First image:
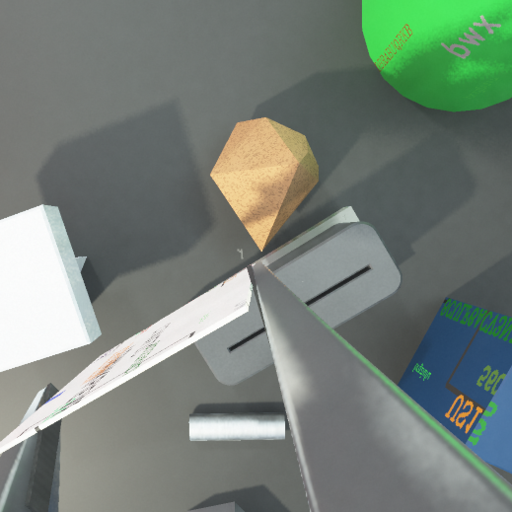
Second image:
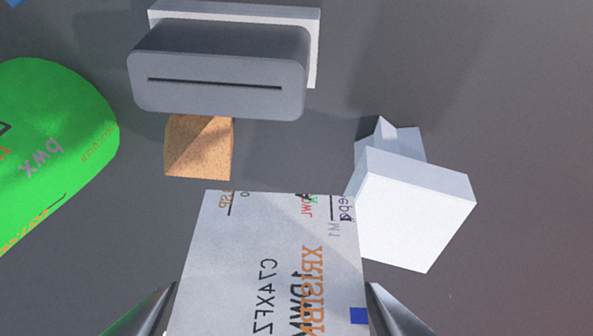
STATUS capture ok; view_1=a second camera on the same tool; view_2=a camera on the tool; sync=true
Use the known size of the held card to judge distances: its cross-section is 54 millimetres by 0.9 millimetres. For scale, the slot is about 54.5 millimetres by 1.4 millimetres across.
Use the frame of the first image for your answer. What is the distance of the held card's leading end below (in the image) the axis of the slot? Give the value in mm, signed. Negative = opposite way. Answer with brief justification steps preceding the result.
Tip at [175, 312], slot at [298, 309]
Gap along the axis ≈ 36.2 mm
Pushed straight in, it lands at [184, 299]
Its miss has a component of 8.5 px up in the image
Scale that way ≈ 2.88 px/mm
Offset = 8.5 / 2.88 = 3.0 mm
Answer: -3.0
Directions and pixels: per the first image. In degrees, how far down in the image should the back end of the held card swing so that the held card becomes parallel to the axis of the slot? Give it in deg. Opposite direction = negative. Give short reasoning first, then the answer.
Tip at [175, 312]
50 mm back along its center line: [144, 346]
If it were straight, that would be at [157, 340]
The difference has a component of 6.5 px down in the image
At about 4.48 px/mm, that's 6.5 / 4.48 = 1.5 mm
Its back end leans asin(1.5 / 50) = 2° that way, so its tip points up in the image
Answer: -2
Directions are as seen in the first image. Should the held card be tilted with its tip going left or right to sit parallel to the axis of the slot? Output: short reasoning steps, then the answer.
Tip at [175, 312]
50 mm back along its center line: [144, 346]
If it were straight, that would be at [157, 340]
The difference has a component of 13.1 px left
At about 4.52 px/mm, that's 13.1 / 4.52 = 2.9 mm
Its back end leans asin(2.9 / 50) = 3° that way, so its tip points right
Answer: Left
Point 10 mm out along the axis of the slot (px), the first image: [301, 313]
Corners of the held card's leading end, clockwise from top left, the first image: [104, 353], [251, 265], [252, 268], [105, 355]
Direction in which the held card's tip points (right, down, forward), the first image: [0.19, -0.21, 0.96]
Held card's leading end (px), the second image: [280, 193]
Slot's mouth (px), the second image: [213, 83]
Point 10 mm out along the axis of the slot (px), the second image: [207, 95]
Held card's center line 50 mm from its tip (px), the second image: [270, 312]
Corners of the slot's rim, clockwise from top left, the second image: [148, 78], [278, 86], [278, 90], [149, 81]
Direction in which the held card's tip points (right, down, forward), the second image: [0.02, -0.61, 0.79]
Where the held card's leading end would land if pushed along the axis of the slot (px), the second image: [290, 138]
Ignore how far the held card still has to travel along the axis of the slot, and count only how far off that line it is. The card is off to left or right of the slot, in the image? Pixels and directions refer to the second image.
Right
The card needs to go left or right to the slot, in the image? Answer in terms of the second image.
Left
